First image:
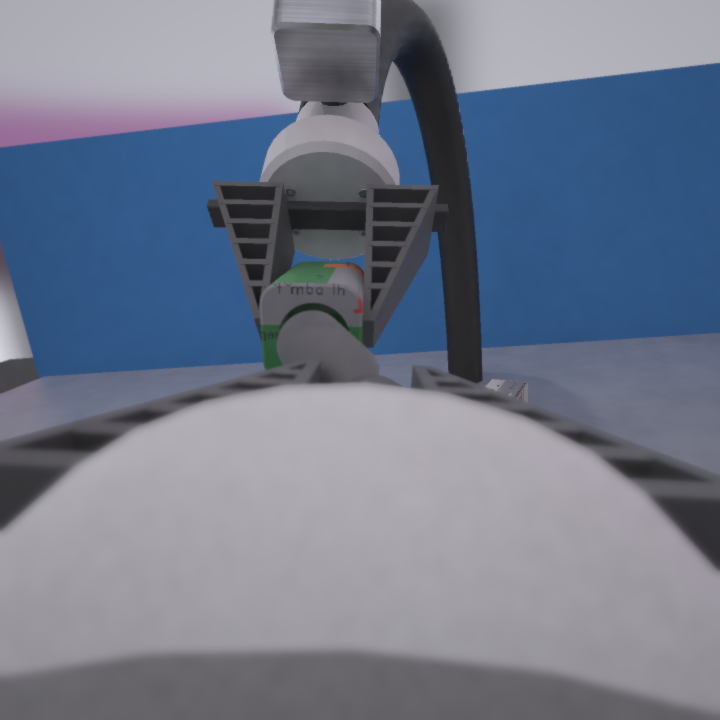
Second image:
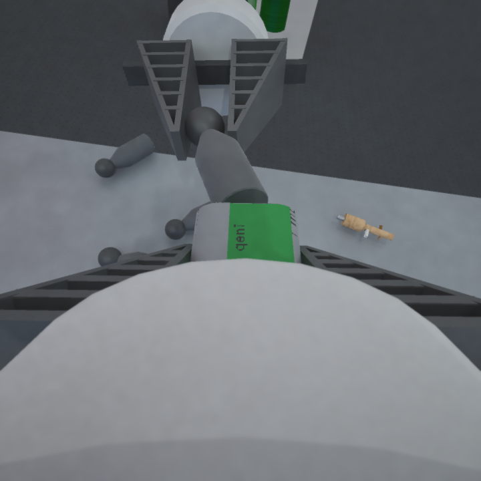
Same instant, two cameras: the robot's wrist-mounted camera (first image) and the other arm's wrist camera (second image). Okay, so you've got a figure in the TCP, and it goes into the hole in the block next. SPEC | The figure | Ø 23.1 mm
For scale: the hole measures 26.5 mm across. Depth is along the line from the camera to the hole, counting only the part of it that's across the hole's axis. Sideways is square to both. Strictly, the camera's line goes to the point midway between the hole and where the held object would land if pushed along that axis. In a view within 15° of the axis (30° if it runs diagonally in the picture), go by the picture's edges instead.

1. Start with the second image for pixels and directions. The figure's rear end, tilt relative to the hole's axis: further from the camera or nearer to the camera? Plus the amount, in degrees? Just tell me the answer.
Further, 1°

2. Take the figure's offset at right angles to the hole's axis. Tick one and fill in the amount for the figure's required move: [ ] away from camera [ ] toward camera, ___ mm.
Away from camera, 2 mm

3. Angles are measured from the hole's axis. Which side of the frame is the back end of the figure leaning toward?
Left

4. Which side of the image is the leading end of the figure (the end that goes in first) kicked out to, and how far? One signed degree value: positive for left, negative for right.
-21°
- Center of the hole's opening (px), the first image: [314, 338]
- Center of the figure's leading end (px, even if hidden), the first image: [310, 343]
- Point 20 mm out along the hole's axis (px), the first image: [306, 355]
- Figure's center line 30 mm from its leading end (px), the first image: [335, 374]
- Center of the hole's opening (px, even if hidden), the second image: [243, 234]
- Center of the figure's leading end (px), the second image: [243, 208]
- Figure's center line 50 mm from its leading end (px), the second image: [209, 138]
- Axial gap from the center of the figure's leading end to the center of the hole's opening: 12 mm
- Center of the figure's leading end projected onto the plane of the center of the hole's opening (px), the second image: [242, 231]
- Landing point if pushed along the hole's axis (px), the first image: [315, 333]

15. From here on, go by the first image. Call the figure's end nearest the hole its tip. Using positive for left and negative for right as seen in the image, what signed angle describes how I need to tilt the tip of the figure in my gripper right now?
-19°

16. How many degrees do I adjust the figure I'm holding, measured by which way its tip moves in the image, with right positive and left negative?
19°
